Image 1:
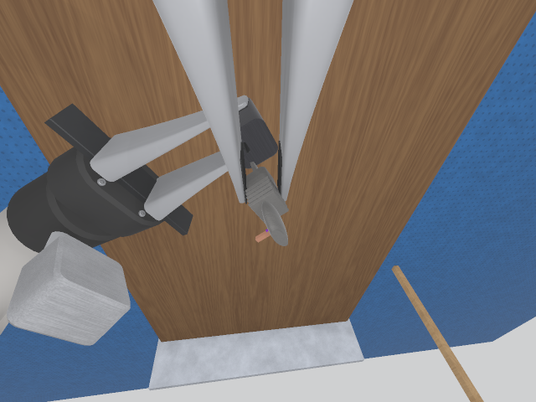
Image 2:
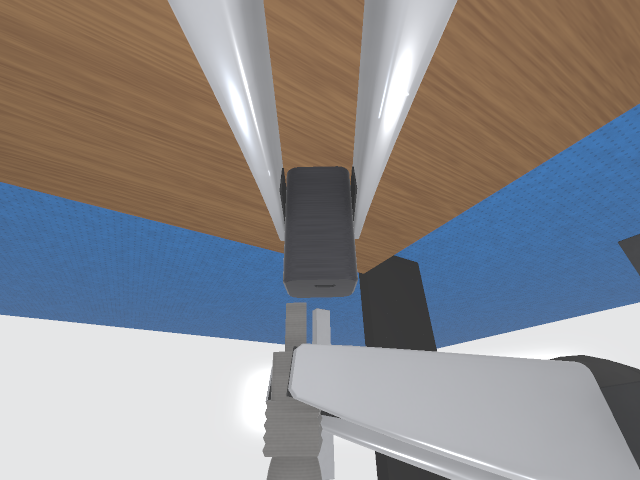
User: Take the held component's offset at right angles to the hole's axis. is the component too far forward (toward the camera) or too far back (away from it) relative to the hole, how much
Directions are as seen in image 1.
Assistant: too far back, 8.8 mm
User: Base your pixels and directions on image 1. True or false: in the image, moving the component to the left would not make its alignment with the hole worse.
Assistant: True
